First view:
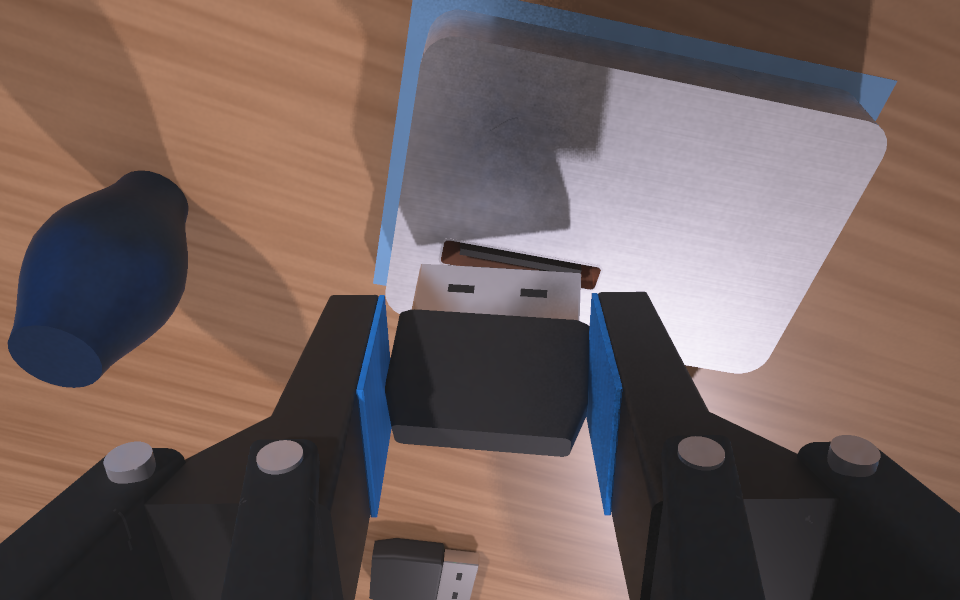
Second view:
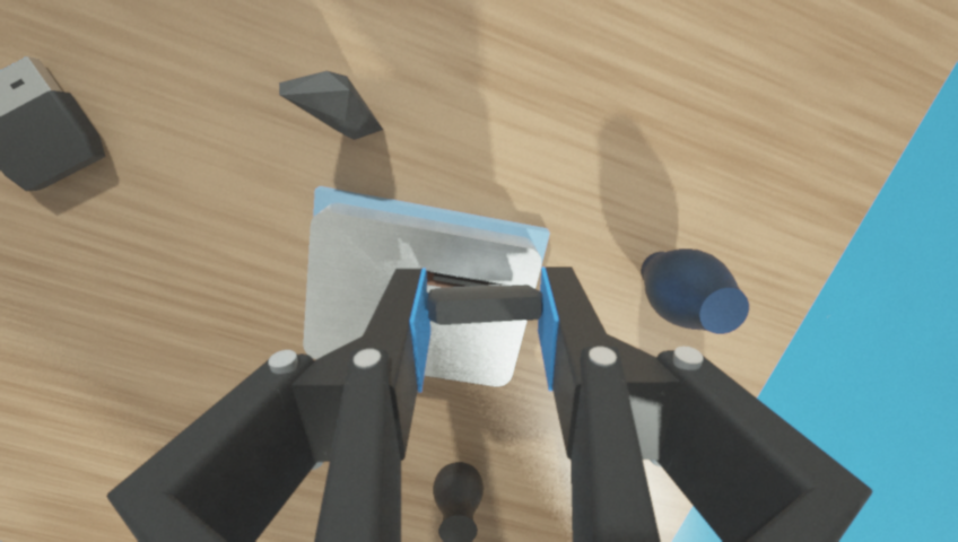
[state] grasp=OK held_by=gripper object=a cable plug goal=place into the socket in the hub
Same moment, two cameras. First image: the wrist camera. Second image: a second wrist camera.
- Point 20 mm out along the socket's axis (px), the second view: [465, 313]
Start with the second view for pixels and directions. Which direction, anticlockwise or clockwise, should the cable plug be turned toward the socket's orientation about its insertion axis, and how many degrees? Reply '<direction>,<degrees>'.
clockwise,12.1
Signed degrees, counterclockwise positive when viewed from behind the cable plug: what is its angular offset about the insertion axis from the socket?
+12.1
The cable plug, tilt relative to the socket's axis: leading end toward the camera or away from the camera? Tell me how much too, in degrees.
Away, 15.7 degrees
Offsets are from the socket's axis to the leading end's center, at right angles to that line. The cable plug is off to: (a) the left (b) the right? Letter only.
b
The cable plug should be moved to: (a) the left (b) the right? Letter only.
a
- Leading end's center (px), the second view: [477, 292]
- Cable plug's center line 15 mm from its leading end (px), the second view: [482, 300]
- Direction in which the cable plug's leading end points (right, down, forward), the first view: [0.11, -0.80, 0.59]
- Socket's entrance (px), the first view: [520, 265]
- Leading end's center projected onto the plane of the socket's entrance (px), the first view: [500, 260]
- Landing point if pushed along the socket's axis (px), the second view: [476, 287]
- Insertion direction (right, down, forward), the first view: [0.03, -0.61, 0.79]
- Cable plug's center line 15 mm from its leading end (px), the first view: [491, 352]
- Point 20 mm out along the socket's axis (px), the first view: [522, 343]
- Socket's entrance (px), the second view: [466, 284]
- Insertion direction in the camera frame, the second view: [-0.02, -0.36, 0.93]
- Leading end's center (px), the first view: [500, 275]
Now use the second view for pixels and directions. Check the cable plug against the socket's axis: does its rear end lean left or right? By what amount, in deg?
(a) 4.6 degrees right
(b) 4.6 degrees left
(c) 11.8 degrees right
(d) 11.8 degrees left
a
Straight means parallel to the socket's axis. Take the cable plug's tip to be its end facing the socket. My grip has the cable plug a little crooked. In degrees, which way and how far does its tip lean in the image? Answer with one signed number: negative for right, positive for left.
4.6°
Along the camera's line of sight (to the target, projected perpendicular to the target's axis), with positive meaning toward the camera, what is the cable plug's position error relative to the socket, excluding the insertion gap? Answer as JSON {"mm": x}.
{"mm": -0.9}
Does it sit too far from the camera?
Yes.
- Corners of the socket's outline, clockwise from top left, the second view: [424, 270], [509, 284], [505, 298], [422, 284]
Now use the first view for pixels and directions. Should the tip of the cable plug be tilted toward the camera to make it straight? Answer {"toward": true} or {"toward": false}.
{"toward": false}
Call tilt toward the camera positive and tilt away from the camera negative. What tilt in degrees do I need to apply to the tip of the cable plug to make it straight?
-15.6°
